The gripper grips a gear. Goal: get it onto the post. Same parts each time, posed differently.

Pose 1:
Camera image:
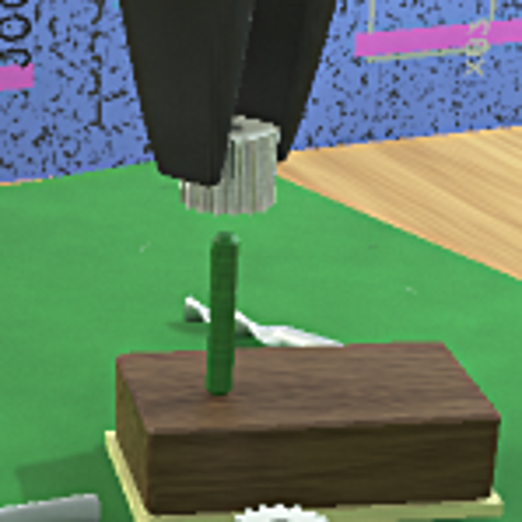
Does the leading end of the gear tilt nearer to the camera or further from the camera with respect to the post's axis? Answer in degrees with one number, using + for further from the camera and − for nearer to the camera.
0
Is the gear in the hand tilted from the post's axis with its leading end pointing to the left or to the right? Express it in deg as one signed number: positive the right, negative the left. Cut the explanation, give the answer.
0
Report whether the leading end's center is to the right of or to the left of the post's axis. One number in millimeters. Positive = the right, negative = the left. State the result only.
0
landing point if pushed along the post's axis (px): [225, 234]

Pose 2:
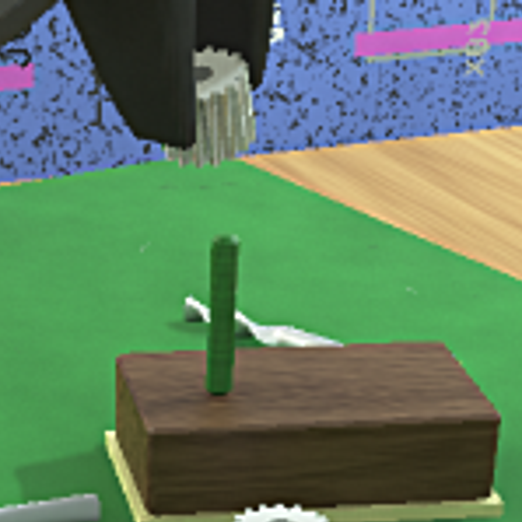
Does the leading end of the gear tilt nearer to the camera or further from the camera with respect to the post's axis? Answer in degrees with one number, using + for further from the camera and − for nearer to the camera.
17
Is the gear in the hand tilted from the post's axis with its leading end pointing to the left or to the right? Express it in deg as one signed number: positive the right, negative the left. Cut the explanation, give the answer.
10
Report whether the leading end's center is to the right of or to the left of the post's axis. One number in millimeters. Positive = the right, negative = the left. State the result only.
-5
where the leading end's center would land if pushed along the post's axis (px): [205, 233]

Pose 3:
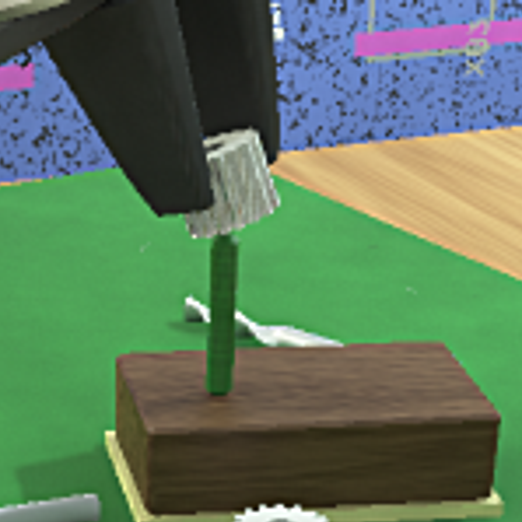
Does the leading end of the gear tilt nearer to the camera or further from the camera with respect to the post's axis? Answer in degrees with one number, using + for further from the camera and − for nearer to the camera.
-2
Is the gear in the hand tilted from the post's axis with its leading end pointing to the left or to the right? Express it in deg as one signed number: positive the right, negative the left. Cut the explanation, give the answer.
21
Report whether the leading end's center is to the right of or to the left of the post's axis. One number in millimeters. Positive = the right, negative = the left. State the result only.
2
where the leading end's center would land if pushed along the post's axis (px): [233, 240]

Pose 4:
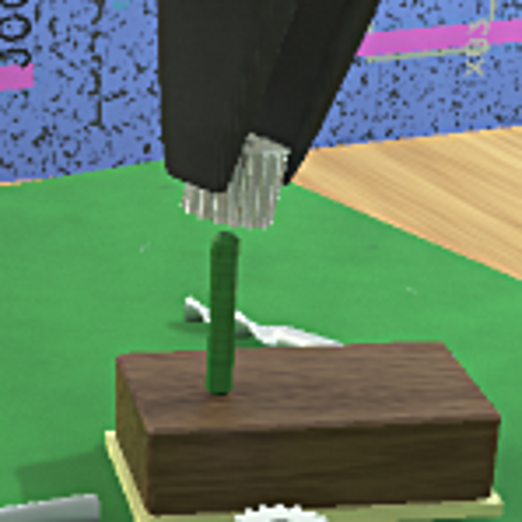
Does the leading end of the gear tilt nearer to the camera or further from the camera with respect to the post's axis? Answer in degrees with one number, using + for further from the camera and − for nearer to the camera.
-3
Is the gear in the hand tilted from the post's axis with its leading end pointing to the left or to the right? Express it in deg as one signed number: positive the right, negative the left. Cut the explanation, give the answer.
-10
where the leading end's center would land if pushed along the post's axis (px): [225, 230]

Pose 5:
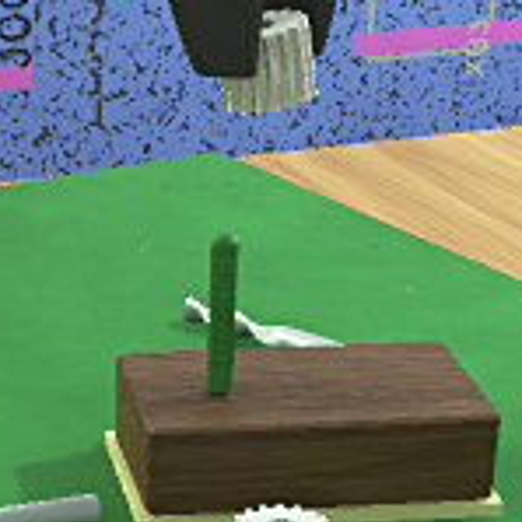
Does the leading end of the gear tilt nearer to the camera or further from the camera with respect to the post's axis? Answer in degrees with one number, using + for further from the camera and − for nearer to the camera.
3
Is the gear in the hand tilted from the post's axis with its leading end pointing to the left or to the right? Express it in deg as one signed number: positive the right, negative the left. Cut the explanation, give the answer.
11
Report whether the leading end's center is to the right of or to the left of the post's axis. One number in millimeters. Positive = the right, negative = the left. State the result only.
9
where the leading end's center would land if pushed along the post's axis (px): [264, 214]

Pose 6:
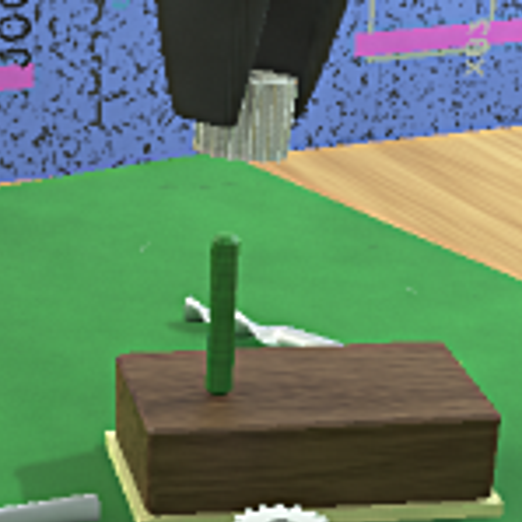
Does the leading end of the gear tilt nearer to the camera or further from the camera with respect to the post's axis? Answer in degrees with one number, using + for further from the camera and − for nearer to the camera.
-5
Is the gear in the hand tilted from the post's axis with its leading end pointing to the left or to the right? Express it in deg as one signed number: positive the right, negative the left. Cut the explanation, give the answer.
-4
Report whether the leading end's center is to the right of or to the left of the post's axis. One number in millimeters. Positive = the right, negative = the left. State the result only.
2
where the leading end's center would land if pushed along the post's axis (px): [236, 237]

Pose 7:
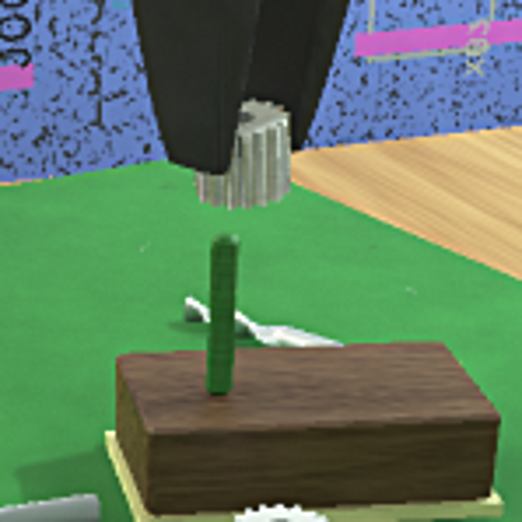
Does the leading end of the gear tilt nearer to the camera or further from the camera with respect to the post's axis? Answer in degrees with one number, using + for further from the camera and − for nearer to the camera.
6
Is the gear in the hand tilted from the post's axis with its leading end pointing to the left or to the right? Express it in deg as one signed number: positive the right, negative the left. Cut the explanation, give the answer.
5
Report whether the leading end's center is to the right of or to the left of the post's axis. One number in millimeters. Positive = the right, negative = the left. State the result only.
3
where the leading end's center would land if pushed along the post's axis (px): [241, 237]

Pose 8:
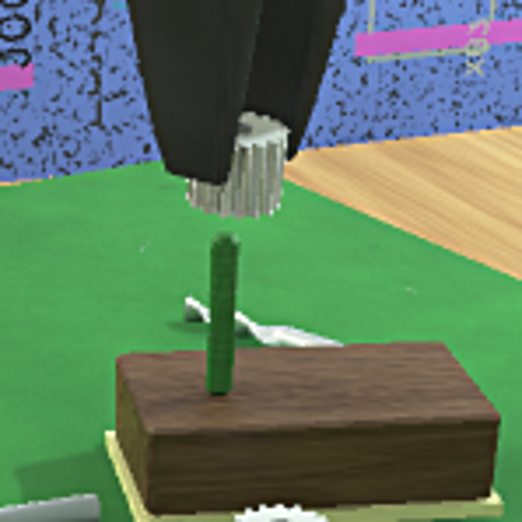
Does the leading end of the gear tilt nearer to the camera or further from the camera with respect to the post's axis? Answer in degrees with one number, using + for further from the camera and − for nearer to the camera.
6
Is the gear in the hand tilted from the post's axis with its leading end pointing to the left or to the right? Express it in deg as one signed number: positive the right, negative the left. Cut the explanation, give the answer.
-3
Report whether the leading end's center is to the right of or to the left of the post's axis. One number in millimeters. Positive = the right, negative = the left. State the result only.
1
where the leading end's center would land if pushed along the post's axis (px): [231, 235]
